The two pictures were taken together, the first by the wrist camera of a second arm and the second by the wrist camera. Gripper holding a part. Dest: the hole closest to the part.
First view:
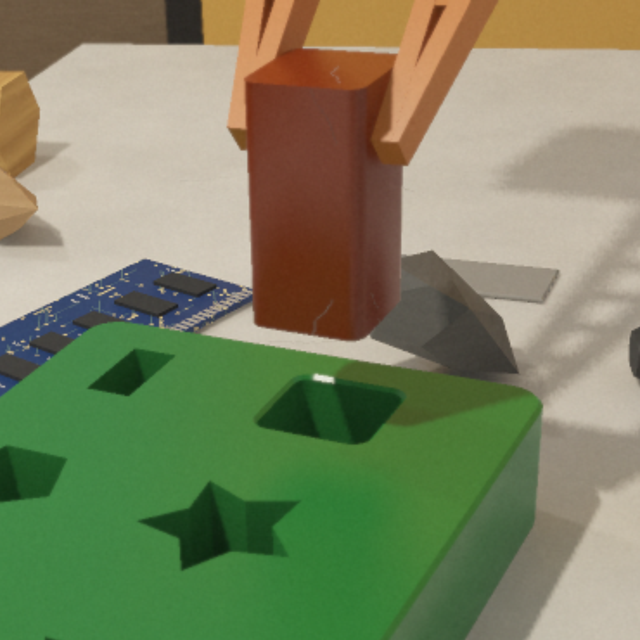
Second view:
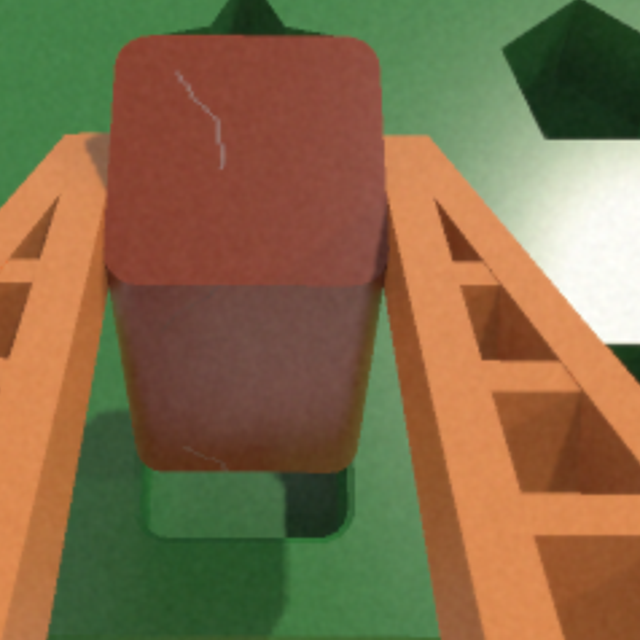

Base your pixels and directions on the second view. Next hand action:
It's lined up and straight, so push it straight in.
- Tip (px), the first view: (327, 310)
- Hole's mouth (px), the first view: (329, 407)
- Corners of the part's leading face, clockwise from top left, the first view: (247, 325), (297, 280), (405, 295), (360, 343)
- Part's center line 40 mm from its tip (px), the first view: (325, 70)
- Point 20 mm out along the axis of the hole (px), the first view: (328, 301)
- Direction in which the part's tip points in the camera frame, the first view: [0.08, 0.86, 0.51]
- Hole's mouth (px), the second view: (244, 429)
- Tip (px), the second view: (247, 361)
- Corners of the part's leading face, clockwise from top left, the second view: (144, 258), (352, 259), (359, 472), (133, 471)
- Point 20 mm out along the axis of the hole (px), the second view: (245, 356)
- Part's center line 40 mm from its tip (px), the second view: (246, 156)
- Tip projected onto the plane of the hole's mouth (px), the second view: (246, 427)
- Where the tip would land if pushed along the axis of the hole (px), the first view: (328, 407)
